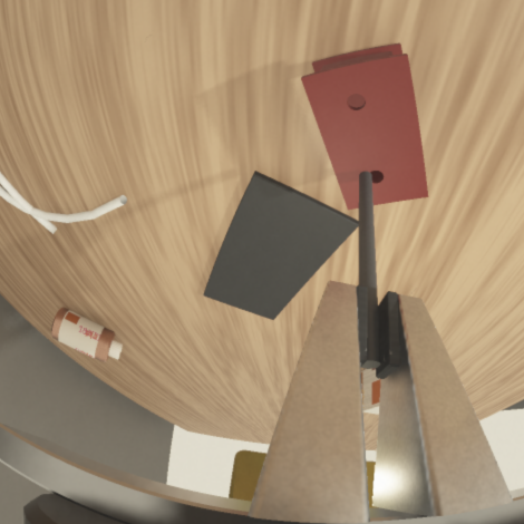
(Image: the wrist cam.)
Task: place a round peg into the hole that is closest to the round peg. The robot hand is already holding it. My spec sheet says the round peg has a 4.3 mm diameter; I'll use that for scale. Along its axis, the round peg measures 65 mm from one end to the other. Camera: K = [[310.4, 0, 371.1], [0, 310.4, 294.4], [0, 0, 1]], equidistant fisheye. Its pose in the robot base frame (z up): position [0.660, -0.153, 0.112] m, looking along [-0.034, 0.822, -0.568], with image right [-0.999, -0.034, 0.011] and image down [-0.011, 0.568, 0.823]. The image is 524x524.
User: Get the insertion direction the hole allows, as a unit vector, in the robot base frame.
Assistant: [0.00, 0.00, -1.00]

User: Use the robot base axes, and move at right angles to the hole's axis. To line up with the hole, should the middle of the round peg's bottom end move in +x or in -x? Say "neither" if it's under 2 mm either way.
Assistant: -x

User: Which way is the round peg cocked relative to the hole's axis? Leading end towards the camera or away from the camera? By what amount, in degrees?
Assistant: 0 deg
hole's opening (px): [375, 176]
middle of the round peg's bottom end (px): [365, 176]
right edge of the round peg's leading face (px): [371, 176]
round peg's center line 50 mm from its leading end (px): [368, 301]
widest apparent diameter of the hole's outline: 16 px
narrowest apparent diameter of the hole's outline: 13 px
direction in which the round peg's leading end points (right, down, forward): [-0.03, -0.82, 0.57]
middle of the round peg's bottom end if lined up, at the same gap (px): [375, 179]
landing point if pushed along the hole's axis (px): [365, 174]
